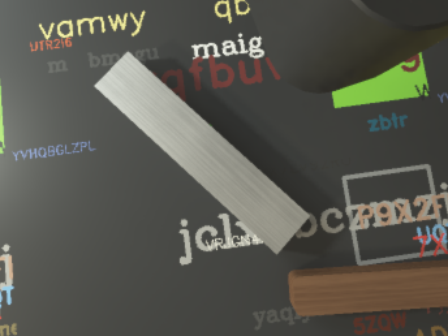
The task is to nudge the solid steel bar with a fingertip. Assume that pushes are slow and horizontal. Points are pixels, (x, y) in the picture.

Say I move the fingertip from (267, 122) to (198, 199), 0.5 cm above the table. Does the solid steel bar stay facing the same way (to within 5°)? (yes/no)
no
